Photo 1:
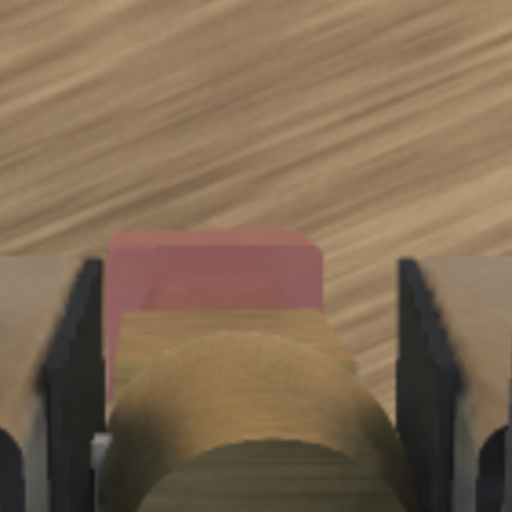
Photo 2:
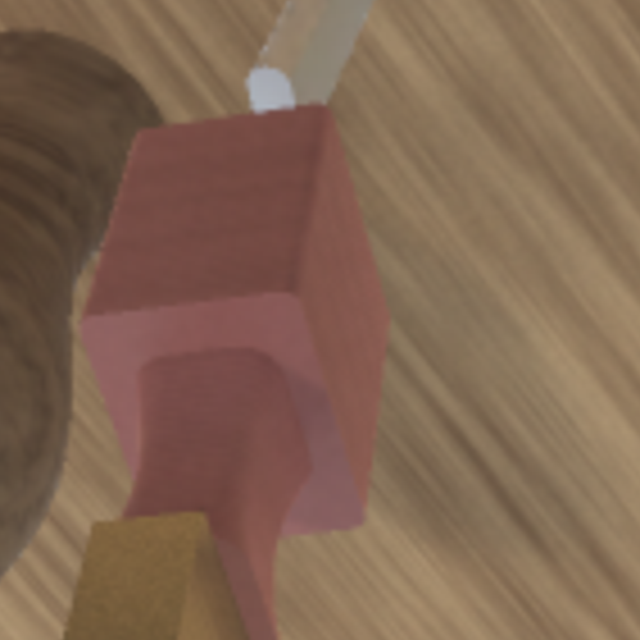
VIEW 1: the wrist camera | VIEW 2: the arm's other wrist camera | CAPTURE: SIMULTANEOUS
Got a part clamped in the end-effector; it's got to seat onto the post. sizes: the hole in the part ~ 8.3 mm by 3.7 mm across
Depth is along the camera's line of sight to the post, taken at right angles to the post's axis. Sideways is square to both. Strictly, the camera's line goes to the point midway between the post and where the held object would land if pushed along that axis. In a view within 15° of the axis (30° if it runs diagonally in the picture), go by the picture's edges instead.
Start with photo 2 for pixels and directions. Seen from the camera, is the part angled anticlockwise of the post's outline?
Yes
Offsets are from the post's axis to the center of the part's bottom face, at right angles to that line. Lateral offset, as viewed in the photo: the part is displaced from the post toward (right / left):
Right
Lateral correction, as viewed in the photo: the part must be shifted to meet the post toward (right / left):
Left
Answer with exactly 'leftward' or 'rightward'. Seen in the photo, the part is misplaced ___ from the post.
rightward
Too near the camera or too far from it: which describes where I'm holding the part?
Too near the camera.
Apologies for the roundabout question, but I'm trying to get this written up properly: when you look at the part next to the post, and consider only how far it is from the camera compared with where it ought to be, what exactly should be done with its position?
Move it farther from the camera
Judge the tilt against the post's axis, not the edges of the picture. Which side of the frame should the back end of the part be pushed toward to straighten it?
Left
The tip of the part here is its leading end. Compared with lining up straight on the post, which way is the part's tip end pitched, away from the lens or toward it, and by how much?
Away from the lens, 4°
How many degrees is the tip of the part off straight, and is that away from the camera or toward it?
4°, away from the camera
